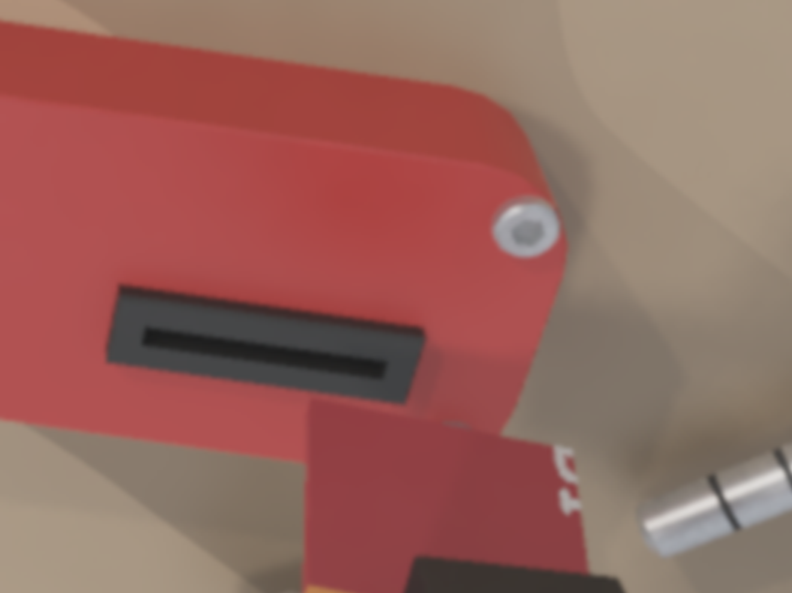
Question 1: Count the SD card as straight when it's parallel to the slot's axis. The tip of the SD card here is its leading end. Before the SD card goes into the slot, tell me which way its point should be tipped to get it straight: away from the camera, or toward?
Away

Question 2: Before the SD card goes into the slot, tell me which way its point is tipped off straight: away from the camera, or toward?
Toward

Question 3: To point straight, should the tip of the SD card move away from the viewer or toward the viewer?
away

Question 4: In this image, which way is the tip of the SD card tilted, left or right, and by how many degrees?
Right, 7.6 degrees

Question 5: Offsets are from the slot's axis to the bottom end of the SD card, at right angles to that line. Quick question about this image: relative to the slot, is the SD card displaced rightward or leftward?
It's displaced rightward.
